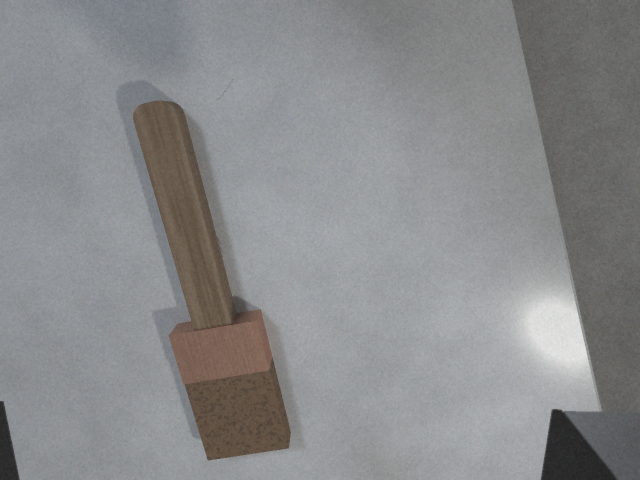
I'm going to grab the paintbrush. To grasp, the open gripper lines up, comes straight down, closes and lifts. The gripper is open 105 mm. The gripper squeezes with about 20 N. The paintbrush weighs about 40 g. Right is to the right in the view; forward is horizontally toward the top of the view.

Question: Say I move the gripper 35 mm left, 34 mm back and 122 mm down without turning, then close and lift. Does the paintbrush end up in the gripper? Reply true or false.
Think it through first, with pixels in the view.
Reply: Open fingertips: (125, 327) and (343, 330)
Their height above the table: 5 mm
Way in: clear.
The fingers overlap it by 8 mm from their tips.
Width at the pads: 45 mm
Once gripped, the pads press on it about 5° from head-on.
Weight: about 40 g
Center of mass: (215, 322), 4 mm horizontally from the middle of where it's gripped
The pads can hold that.
Answer: true
